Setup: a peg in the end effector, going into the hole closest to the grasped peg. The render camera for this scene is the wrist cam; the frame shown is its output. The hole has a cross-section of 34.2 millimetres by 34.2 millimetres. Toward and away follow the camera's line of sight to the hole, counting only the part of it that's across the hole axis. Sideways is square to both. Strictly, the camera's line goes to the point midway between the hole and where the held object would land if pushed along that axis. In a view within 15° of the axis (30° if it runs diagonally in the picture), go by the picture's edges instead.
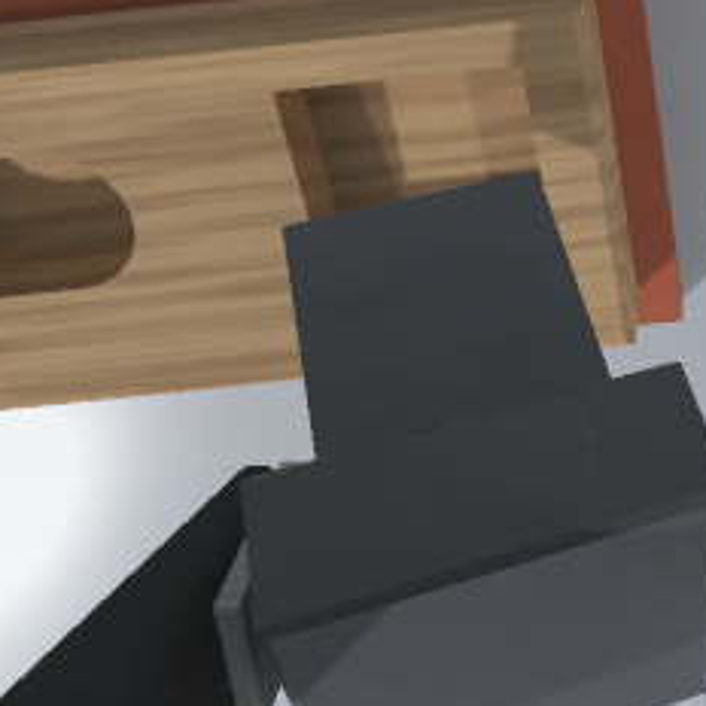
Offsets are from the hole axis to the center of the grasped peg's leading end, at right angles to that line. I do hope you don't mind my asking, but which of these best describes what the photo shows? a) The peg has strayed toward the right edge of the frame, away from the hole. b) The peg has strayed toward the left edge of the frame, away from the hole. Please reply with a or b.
a
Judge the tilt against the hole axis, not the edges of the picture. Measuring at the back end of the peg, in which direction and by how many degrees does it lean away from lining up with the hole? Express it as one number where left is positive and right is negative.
-22°
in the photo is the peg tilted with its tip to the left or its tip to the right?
left
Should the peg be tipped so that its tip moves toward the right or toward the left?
Its tip should move toward the right.
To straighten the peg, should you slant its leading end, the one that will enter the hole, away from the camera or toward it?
away
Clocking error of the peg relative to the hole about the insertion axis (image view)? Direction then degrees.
CW 4 deg
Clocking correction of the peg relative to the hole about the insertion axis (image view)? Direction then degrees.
CCW 4 deg
